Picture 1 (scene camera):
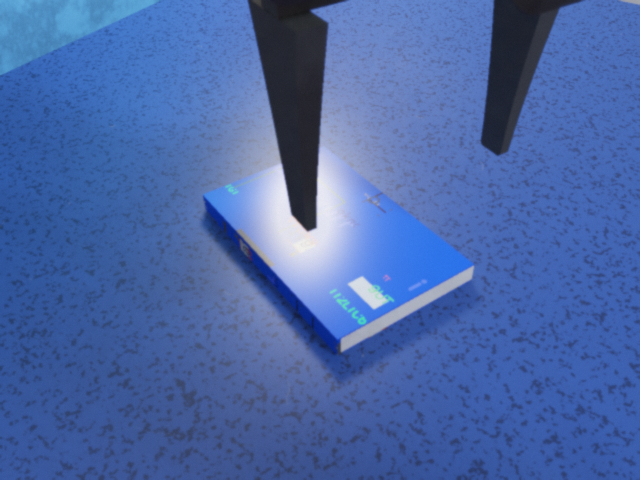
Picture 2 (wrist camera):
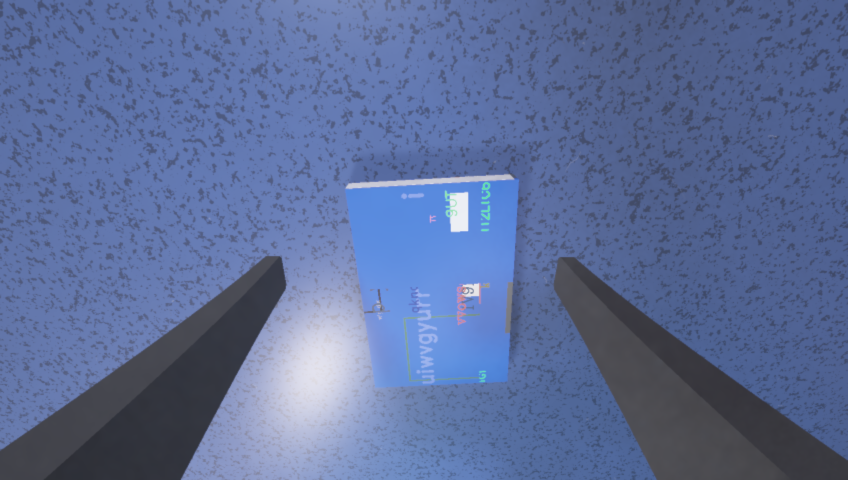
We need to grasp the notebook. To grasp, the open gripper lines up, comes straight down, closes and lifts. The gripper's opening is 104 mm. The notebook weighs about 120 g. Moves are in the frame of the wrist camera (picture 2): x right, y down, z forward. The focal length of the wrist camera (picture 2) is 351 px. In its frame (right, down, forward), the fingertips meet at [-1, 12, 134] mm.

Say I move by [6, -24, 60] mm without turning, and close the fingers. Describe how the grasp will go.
It's held firmly, and lifts cleanly.

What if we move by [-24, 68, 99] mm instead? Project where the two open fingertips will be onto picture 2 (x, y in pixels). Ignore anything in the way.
[307, 360] and [464, 360]

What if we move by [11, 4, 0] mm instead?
[313, 280] and [585, 280]

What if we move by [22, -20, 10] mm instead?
[347, 220] and [599, 221]

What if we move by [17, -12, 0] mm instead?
[328, 238] and [599, 239]

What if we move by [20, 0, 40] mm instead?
[357, 263] and [566, 264]

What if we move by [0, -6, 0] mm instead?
[284, 254] and [555, 255]
